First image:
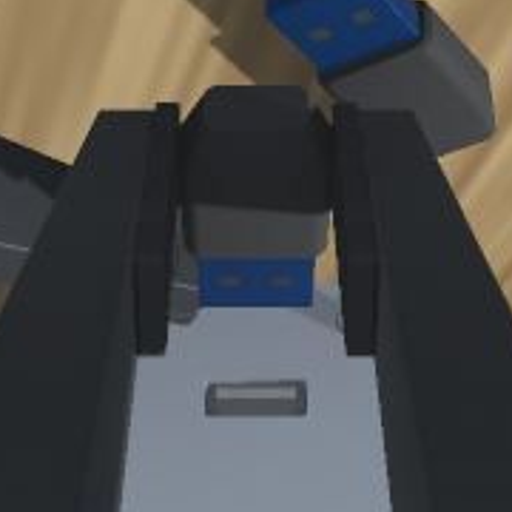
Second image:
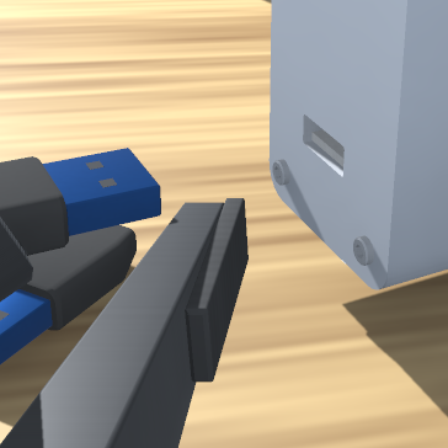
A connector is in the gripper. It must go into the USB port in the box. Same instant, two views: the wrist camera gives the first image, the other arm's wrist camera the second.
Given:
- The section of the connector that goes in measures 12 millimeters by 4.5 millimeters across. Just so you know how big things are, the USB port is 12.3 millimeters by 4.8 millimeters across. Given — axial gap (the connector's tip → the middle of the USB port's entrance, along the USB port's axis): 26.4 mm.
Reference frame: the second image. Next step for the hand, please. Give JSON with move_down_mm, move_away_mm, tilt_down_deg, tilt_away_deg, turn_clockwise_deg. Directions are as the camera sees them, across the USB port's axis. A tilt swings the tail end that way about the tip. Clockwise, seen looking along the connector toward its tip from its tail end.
{"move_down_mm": 0.1, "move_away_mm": 0.1, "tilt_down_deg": 0, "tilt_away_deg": 0, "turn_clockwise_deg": 0}
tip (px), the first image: (255, 289)
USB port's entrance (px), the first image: (255, 397)
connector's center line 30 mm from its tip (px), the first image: (256, 123)
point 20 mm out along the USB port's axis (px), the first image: (255, 317)
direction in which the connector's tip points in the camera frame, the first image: [0.00, 0.64, 0.77]
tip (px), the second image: (145, 180)
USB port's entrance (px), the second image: (322, 144)
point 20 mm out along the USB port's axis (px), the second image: (191, 171)
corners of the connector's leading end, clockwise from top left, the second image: (129, 146), (161, 185), (162, 216), (130, 176)
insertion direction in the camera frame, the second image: [0.84, -0.18, 0.51]
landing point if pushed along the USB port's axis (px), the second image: (322, 143)
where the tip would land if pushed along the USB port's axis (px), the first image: (255, 398)
